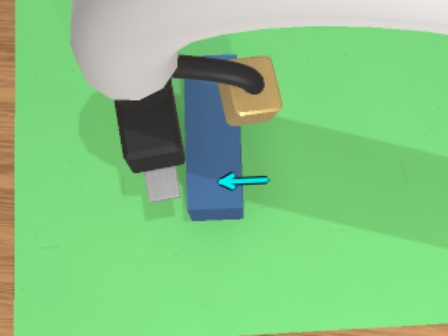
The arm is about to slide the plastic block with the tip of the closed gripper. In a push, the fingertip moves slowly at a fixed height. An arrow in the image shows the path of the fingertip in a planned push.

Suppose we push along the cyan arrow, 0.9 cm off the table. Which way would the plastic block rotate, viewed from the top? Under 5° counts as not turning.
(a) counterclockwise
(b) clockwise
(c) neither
b
